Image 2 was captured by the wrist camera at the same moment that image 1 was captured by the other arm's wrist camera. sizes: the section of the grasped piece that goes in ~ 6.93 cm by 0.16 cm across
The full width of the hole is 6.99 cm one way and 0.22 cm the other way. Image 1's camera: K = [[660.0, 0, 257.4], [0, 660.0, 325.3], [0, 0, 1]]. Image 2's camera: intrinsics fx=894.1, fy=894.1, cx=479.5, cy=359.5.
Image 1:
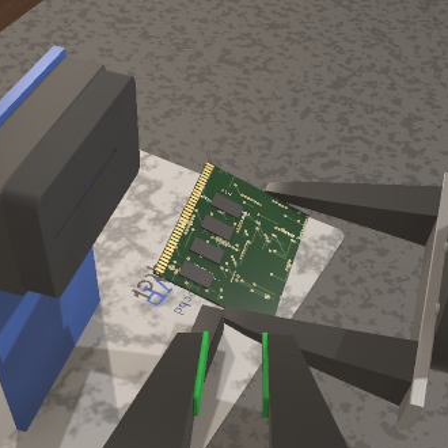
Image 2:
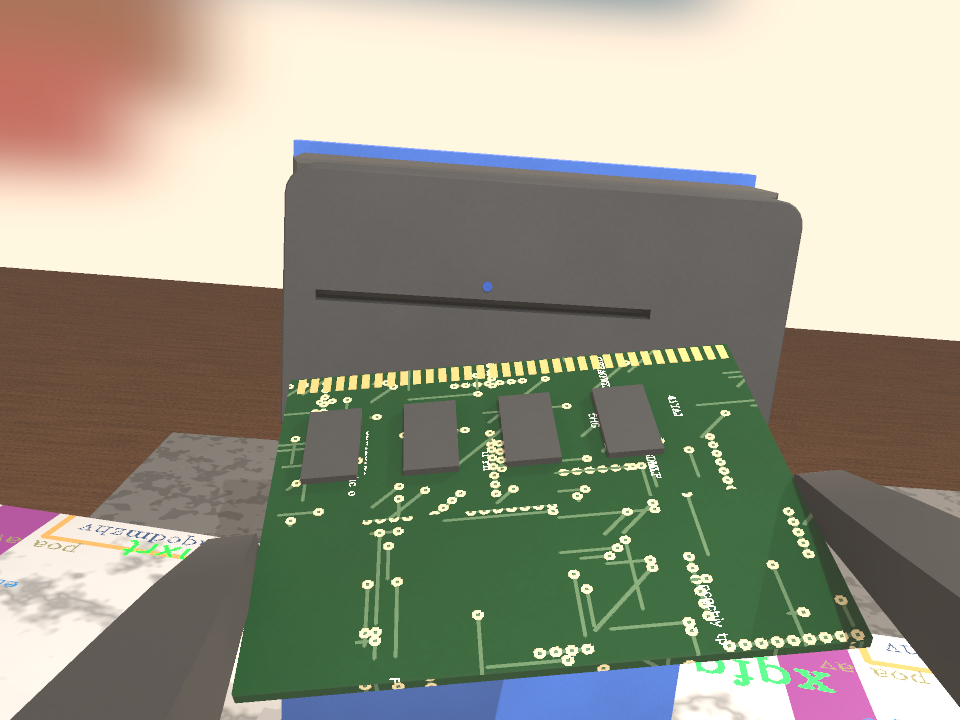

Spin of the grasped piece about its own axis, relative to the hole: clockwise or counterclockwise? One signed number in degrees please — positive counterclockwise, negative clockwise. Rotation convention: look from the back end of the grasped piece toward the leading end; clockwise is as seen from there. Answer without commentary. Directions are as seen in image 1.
+9

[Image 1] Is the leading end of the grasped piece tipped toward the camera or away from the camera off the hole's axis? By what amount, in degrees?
Toward, 14°

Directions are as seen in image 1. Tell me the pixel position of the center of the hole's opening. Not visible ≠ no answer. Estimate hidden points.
x=86, y=192

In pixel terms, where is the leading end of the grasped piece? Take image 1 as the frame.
x=181, y=214

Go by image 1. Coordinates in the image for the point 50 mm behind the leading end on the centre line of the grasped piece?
x=278, y=263

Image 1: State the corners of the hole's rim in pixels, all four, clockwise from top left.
x=115, y=148, x=115, y=152, x=54, y=241, x=53, y=237

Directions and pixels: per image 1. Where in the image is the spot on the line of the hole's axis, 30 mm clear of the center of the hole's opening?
x=149, y=206

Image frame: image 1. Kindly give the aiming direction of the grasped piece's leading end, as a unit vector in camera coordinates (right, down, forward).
[-0.88, -0.43, -0.18]

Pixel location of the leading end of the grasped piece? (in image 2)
x=509, y=365

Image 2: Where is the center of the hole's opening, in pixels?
x=485, y=304

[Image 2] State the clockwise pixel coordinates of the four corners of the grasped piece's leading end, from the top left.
x=299, y=378, x=717, y=343, x=716, y=351, x=301, y=386

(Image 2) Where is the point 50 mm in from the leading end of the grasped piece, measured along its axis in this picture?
x=547, y=623

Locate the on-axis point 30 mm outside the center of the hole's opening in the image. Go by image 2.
x=499, y=341

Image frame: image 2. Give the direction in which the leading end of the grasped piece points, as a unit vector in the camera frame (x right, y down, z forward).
[-0.06, -0.58, 0.81]

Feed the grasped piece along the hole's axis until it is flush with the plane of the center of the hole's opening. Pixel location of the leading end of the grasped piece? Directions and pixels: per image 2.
x=486, y=304

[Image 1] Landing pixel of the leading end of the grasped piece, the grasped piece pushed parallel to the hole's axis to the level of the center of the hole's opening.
x=87, y=191
